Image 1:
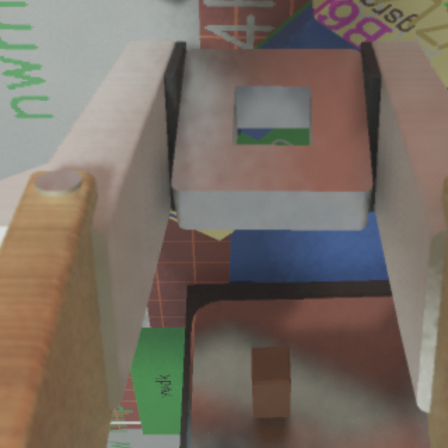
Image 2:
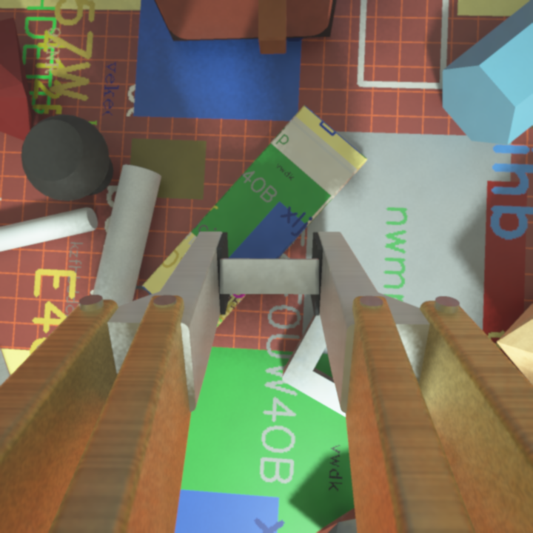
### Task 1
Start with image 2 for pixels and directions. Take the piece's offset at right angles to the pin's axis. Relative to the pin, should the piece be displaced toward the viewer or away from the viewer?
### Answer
Toward the viewer
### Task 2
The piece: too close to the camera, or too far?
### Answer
Too far
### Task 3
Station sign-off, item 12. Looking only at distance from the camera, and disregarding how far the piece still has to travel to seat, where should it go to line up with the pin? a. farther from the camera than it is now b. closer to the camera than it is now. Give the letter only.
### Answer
b
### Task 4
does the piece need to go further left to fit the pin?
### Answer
no
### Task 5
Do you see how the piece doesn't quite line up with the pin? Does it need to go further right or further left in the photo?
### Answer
It needs to go further right.
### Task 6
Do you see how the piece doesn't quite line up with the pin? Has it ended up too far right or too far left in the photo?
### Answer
It's ended up too far left.
